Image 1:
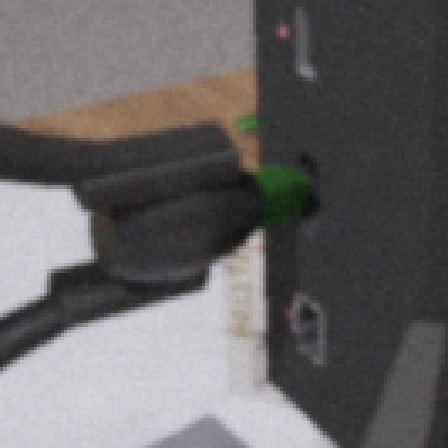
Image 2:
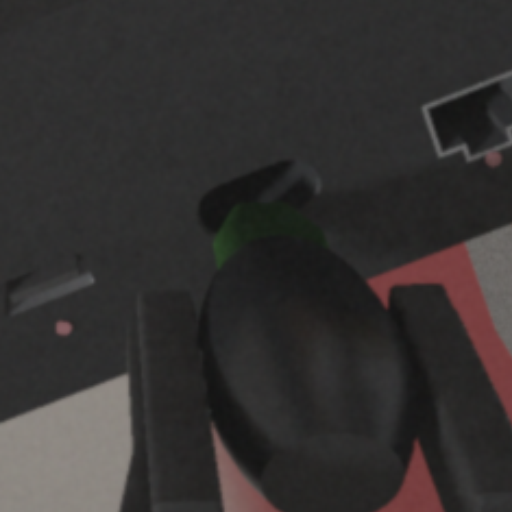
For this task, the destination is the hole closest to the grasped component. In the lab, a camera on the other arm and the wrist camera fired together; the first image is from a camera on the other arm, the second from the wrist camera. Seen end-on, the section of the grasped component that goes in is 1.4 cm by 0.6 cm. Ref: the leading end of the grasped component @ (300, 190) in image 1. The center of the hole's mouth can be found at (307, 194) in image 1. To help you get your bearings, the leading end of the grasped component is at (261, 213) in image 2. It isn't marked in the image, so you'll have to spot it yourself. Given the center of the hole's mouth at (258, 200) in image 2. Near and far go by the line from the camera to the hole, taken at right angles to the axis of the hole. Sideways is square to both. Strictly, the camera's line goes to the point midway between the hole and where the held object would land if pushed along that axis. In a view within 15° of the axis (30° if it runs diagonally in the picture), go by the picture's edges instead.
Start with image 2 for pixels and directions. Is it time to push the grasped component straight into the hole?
Not yet. Swing the grasped component's tail end 4 degrees right, pivoting on its tip. Twist it 20 degrees counterclockwise, as seen from its tail end. Shift the grasped component 0.18 cm to the near side. Then slide it straight in.
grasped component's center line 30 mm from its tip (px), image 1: (154, 225)
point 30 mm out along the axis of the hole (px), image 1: (161, 240)
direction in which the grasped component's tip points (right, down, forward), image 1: [0.78, -0.17, 0.60]
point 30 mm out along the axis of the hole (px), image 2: (327, 375)
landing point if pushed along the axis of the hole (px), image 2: (261, 211)
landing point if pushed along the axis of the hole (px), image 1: (302, 190)
